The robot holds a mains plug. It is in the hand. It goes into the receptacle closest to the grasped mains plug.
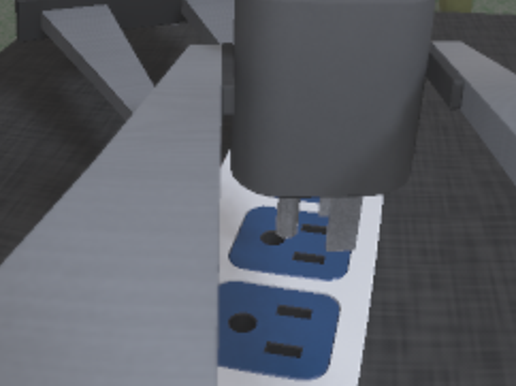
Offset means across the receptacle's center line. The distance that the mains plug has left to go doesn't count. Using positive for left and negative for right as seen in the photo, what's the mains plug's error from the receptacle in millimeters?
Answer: -8.8 mm
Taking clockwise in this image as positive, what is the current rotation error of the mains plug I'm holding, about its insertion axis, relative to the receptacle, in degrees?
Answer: -15.4°
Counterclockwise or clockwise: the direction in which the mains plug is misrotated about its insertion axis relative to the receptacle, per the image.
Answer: counterclockwise
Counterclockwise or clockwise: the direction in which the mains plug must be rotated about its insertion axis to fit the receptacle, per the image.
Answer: clockwise
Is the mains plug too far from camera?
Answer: Yes
